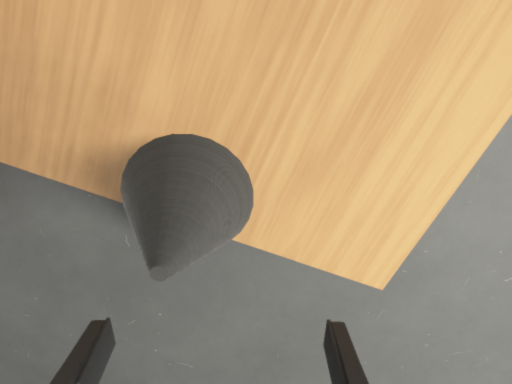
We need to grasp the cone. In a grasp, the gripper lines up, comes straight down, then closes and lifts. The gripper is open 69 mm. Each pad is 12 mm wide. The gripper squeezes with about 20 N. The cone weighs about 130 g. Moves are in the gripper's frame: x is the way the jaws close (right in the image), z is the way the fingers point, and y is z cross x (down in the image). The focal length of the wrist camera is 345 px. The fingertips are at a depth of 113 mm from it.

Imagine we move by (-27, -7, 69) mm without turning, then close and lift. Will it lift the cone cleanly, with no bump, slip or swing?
No.

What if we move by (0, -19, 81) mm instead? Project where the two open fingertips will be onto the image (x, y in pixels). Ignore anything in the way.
(164, 177) and (299, 179)

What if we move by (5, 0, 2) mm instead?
(130, 326) and (339, 327)

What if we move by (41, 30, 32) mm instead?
(242, 323) and (395, 324)

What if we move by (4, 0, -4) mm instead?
(121, 340) and (339, 341)

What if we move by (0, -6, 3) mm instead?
(113, 308) and (325, 310)

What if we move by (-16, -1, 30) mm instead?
(99, 268) and (272, 269)

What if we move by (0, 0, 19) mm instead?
(131, 290) and (315, 291)

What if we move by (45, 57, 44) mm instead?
(249, 342) and (383, 343)
